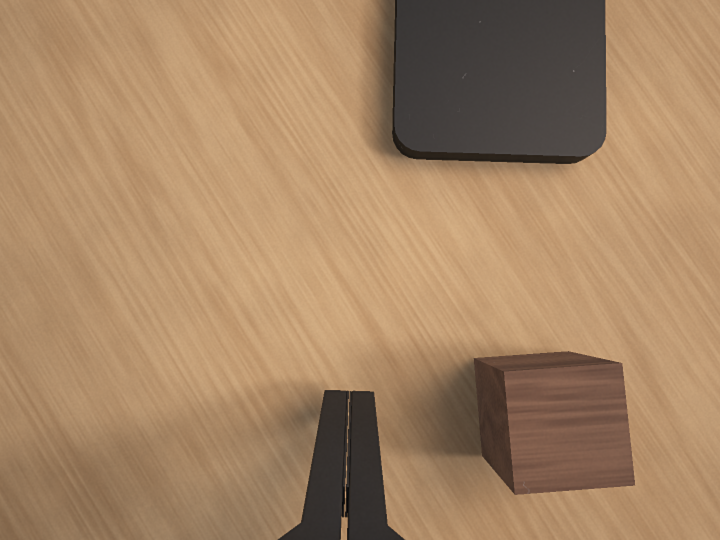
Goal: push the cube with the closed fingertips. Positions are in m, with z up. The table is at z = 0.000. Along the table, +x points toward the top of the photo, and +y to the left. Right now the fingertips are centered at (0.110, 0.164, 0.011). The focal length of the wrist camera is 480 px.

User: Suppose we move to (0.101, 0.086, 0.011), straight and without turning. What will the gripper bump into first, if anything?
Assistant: The cube

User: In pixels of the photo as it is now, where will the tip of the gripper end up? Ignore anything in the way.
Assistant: (586, 432)

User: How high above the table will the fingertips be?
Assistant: 0.011 m

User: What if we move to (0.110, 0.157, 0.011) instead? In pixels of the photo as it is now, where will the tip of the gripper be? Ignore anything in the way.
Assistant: (370, 404)
